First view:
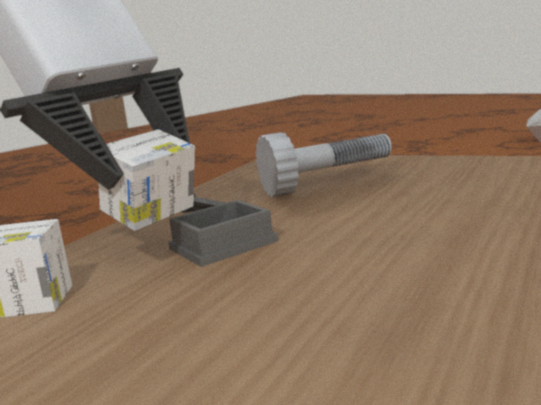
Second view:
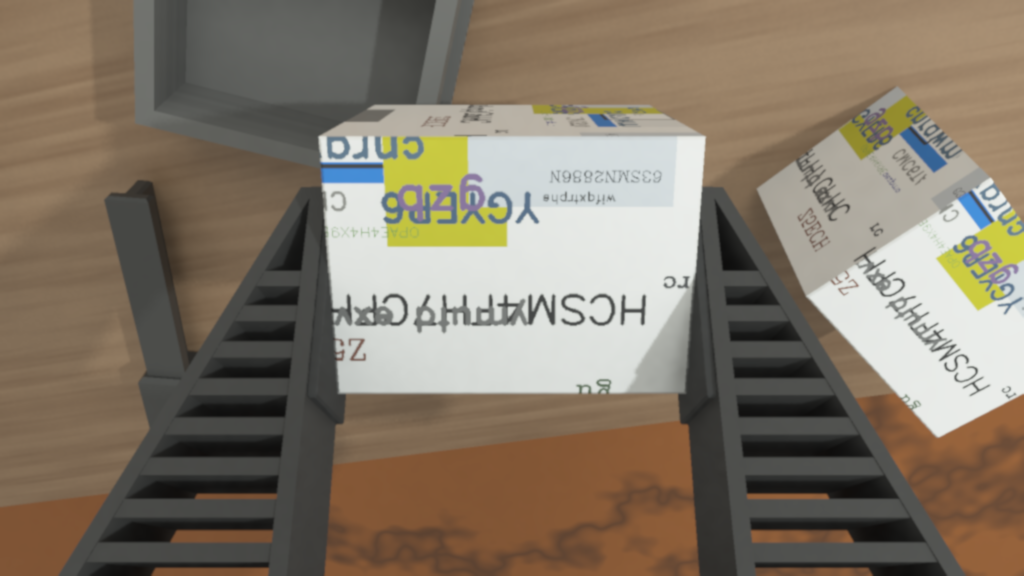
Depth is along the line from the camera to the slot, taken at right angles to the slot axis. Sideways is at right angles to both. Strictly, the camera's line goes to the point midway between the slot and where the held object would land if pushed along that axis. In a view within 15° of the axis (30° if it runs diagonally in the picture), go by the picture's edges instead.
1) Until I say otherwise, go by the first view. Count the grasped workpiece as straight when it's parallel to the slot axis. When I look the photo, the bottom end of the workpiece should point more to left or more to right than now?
right
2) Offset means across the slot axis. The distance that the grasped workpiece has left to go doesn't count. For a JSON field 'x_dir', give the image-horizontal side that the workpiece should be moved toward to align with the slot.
right
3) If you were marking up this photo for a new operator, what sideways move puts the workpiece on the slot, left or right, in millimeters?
Right, 40.3 mm
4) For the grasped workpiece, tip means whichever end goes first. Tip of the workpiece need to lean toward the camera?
Yes
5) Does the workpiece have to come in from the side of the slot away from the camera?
No
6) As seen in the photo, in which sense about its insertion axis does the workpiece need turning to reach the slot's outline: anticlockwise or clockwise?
clockwise
